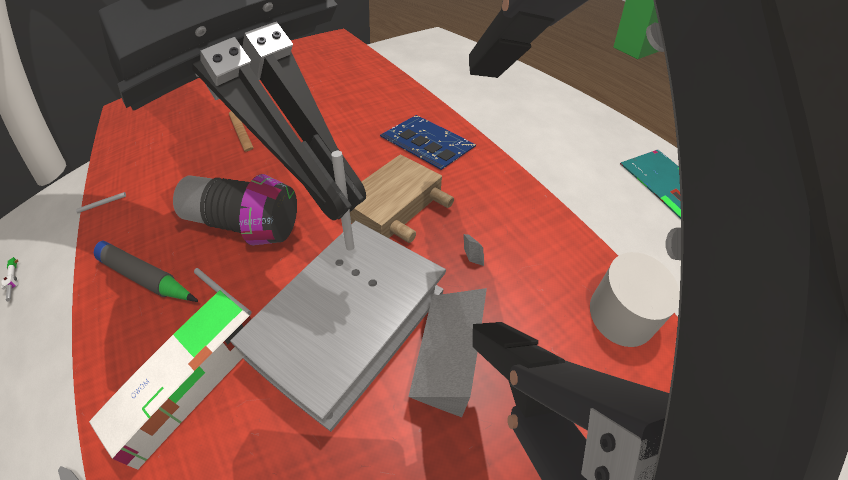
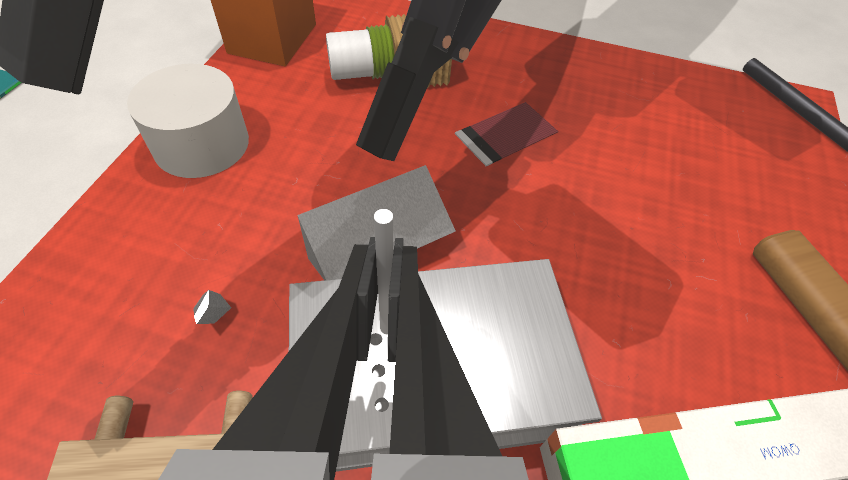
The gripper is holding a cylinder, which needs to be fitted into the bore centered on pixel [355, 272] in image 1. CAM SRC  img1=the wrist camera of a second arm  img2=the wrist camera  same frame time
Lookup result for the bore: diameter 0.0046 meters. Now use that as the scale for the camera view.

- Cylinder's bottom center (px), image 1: (350,247)
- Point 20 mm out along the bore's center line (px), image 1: (351,248)
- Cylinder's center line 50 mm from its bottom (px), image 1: (337,162)
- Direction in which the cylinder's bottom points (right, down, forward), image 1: [-0.03, 0.66, 0.75]
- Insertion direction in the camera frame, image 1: [-0.03, 0.66, 0.75]
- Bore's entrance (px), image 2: (378,370)
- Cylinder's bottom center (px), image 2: (387,328)
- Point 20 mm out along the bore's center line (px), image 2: (376,346)
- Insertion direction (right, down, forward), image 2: [-0.04, 0.58, 0.81]
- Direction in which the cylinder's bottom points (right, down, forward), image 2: [-0.04, 0.58, 0.81]
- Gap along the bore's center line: 26 mm
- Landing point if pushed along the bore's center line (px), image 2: (388,361)
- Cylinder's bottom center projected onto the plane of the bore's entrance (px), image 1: (355,279)

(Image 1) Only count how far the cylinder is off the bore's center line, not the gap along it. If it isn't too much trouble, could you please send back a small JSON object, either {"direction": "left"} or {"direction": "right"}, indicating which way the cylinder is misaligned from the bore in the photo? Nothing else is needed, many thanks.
{"direction": "left"}

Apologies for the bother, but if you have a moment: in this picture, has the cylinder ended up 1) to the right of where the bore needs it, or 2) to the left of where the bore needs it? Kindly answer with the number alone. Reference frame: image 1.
2

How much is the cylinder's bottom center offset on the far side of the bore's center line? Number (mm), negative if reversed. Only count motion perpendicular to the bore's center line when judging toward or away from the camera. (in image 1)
-4
